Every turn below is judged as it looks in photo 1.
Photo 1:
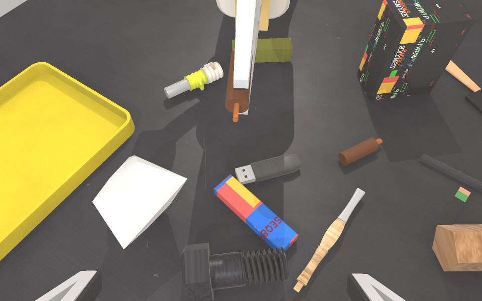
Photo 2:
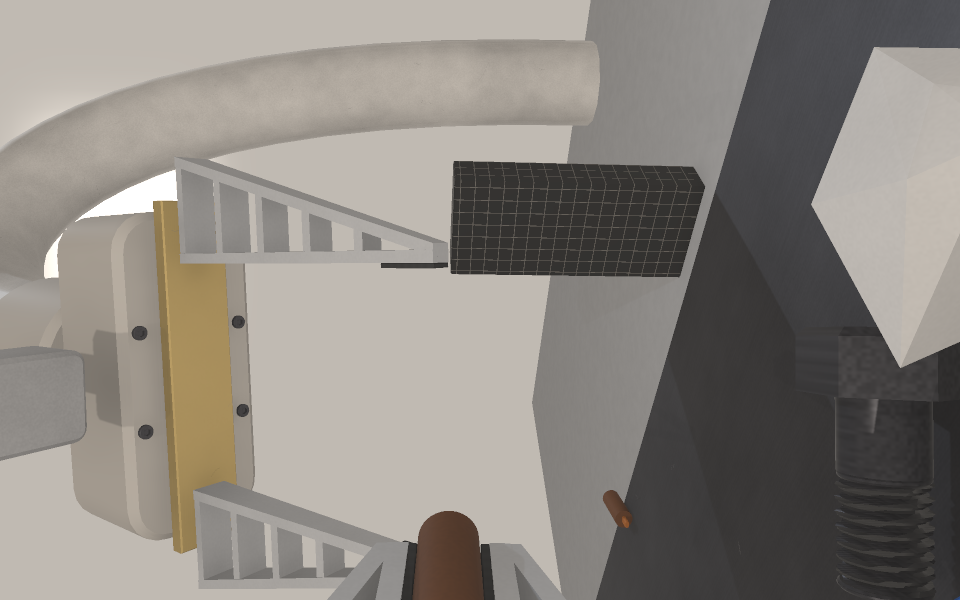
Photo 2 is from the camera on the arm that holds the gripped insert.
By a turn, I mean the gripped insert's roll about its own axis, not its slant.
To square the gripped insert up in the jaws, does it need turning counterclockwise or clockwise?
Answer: counterclockwise

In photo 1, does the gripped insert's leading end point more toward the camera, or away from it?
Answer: toward

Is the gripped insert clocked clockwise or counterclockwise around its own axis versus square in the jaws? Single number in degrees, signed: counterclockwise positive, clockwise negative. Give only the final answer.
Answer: -5.1
